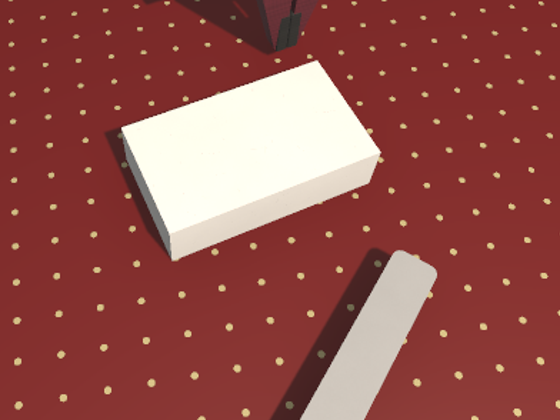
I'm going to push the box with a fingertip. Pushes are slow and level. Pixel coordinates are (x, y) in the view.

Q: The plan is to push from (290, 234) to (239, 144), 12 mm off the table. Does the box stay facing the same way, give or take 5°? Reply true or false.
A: true
